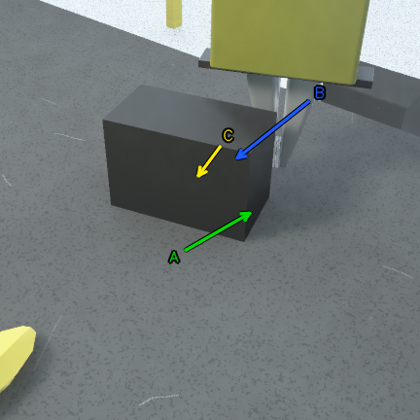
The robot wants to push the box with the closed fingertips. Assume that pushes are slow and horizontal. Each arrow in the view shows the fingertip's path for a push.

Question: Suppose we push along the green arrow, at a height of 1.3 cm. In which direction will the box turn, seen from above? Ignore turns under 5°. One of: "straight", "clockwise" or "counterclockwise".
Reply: counterclockwise
